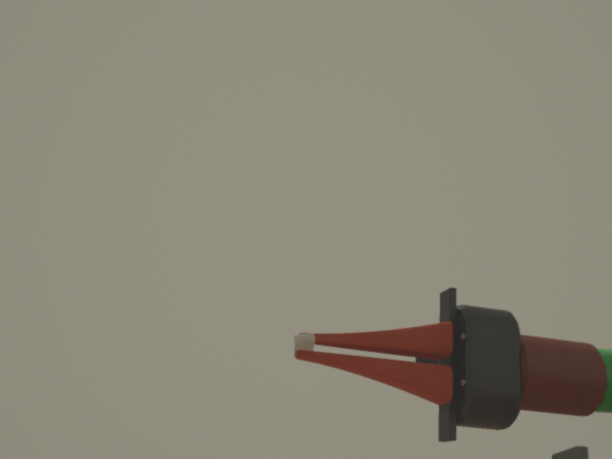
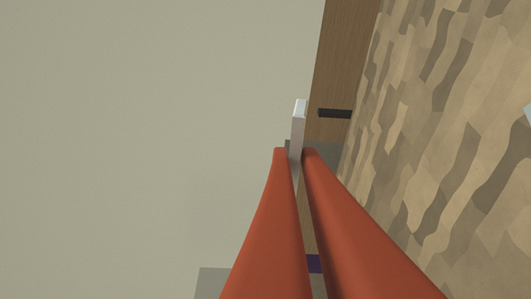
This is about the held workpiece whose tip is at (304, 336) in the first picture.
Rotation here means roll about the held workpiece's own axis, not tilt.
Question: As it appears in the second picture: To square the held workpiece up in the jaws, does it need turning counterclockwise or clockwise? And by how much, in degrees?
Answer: counterclockwise, 11 degrees
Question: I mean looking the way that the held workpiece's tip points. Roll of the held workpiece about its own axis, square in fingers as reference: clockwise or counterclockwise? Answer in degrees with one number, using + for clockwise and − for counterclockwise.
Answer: 11
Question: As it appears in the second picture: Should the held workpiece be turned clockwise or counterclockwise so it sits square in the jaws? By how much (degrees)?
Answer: counterclockwise, 11 degrees
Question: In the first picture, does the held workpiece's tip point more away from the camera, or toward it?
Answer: toward
